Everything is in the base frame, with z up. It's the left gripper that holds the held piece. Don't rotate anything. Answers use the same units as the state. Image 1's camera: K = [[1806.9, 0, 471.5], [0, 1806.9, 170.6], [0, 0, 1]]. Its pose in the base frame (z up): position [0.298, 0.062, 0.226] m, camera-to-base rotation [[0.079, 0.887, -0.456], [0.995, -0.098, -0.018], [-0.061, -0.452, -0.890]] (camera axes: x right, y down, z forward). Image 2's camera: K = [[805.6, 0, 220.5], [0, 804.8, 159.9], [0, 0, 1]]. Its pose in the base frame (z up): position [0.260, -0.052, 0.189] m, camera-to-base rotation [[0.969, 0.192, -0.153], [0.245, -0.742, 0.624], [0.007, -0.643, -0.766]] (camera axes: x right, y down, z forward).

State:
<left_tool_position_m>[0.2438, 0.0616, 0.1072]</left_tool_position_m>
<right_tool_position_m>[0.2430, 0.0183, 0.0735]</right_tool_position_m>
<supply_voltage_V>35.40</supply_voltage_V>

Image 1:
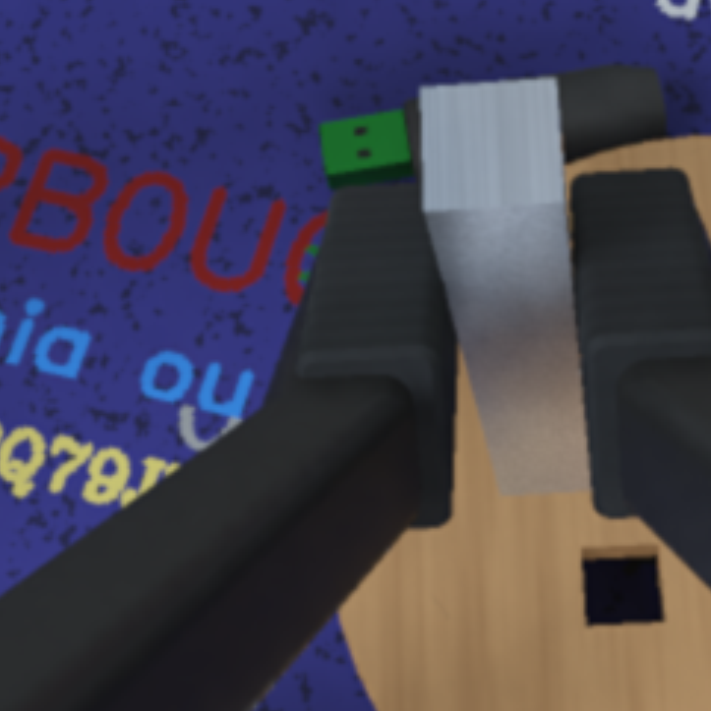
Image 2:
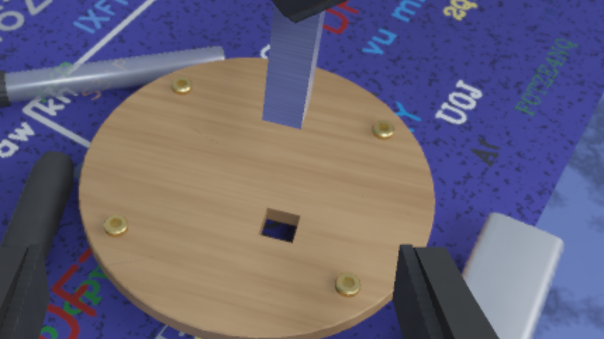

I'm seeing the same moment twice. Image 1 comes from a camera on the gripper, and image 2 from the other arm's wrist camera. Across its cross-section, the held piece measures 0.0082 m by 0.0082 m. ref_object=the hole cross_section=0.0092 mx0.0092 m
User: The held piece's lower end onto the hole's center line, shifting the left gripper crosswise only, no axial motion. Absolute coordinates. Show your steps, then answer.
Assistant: Now at [0.2438, 0.0616, 0.1072]
Move by [0.0003, 0.0079, 0.0000]
x: 0.2438 + 0.0003 = 0.2441
y: 0.0616 + 0.0079 = 0.0695
z: 0.1072 + 0.0000 = 0.1072
So: [0.2441, 0.0695, 0.1072]
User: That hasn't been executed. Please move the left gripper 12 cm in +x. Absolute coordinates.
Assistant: [0.3638, 0.0616, 0.1072]
